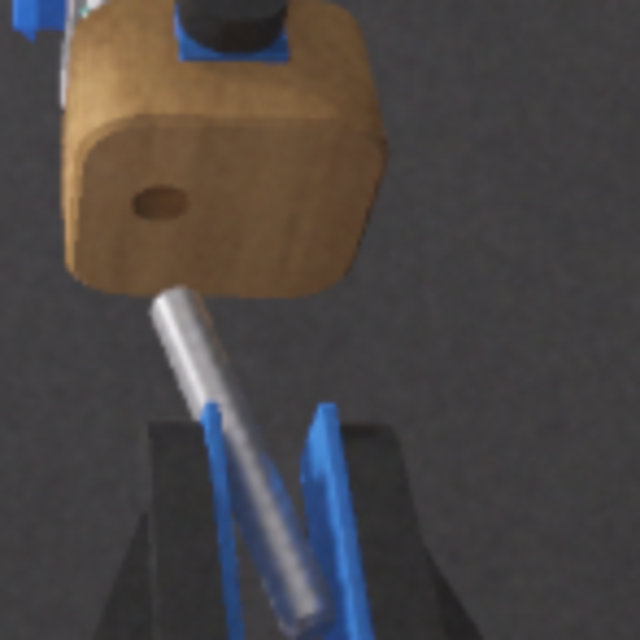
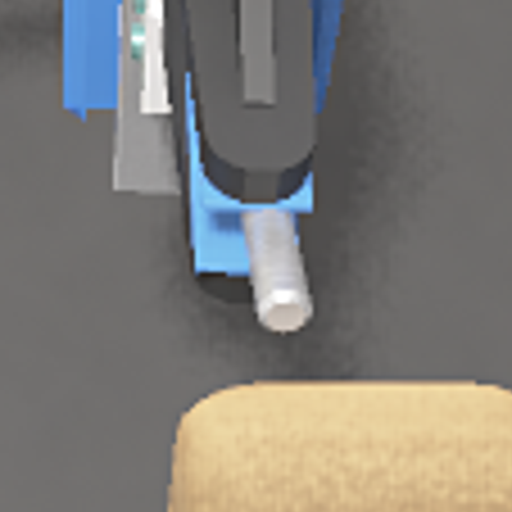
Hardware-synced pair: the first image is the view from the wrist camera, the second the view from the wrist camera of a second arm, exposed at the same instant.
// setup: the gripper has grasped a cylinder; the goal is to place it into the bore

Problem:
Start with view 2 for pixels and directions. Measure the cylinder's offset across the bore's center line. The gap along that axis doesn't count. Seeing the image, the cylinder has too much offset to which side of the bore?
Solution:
The left
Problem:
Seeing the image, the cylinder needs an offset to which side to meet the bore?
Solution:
The right
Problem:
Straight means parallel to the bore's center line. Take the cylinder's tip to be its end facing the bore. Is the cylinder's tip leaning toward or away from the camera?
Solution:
It's leaning toward the camera.
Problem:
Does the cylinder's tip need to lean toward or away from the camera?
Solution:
It needs to lean away from the camera.
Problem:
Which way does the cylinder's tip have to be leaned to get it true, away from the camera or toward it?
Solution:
Away
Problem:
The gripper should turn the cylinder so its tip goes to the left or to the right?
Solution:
So the tip goes to the left.
